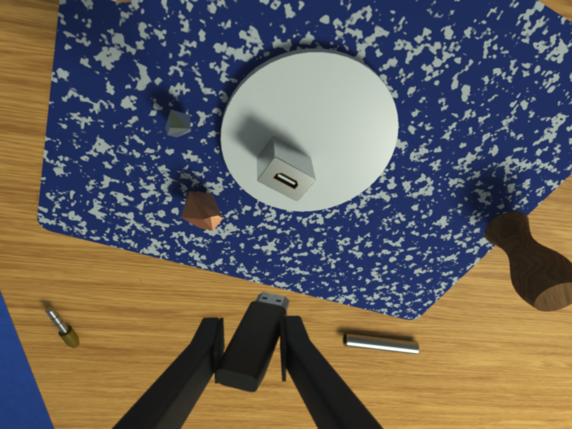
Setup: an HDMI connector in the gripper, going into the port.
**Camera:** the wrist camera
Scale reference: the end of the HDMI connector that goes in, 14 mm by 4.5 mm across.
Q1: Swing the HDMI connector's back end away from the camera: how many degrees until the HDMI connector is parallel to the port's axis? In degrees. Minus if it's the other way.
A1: 16
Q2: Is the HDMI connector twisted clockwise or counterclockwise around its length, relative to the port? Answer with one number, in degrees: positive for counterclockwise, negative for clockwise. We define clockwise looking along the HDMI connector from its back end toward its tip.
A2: 33
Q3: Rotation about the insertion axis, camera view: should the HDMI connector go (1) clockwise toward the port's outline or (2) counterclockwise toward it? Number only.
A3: 1
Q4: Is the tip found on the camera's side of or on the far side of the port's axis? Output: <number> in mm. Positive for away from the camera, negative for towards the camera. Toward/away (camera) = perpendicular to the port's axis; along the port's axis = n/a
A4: 12
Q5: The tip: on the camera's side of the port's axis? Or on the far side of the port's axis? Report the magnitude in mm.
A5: 12 mm to the far side
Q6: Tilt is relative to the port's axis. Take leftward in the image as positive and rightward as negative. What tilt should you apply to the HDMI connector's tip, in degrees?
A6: 17°
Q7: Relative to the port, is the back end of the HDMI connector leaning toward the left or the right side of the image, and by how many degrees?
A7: Toward the left side, 17 degrees
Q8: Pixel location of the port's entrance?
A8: [286, 180]
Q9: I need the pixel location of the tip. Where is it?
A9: [274, 297]
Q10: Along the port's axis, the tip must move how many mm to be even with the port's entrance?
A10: 71 mm
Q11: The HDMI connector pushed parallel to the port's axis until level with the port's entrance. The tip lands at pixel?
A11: [268, 199]
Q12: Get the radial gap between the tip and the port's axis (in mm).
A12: 17
